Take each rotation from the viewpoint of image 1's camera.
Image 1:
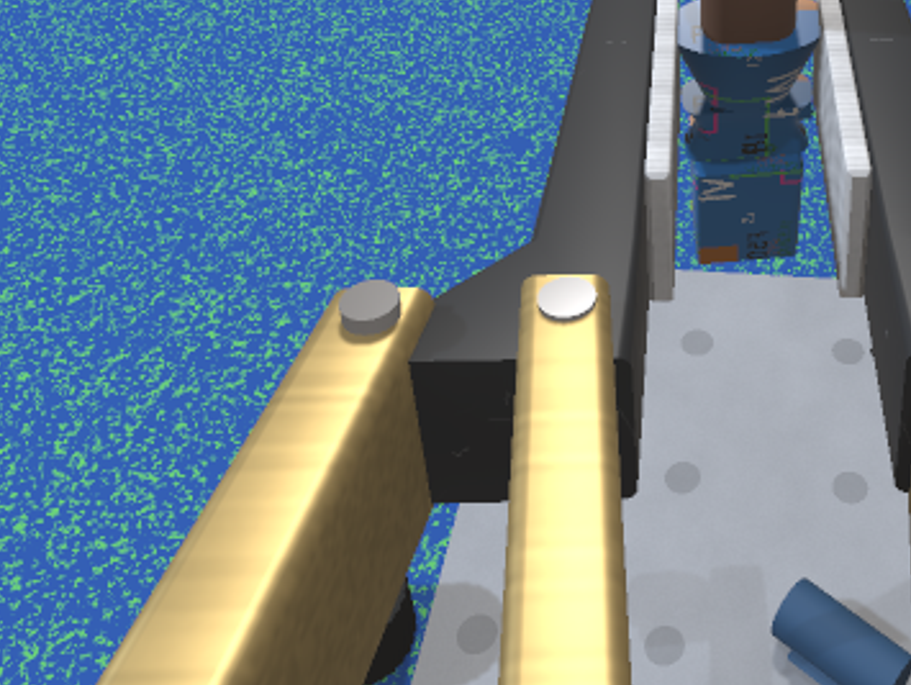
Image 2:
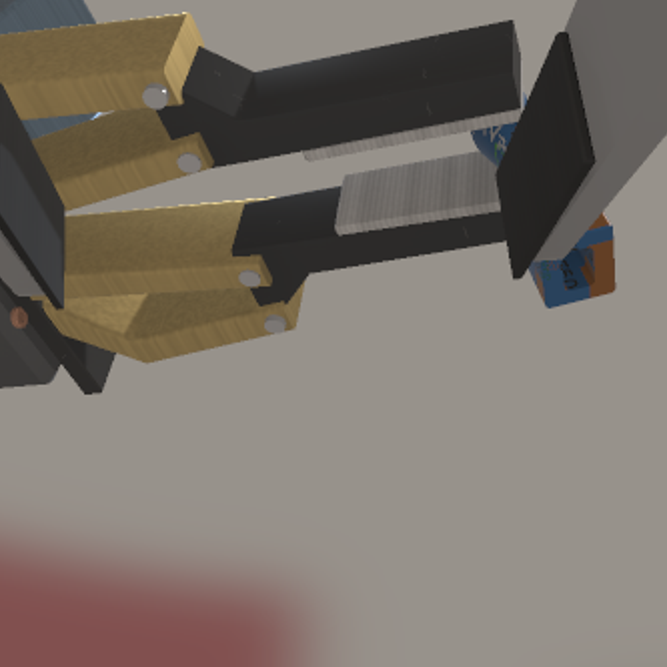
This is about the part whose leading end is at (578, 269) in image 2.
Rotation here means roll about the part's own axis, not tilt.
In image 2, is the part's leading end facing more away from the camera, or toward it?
toward
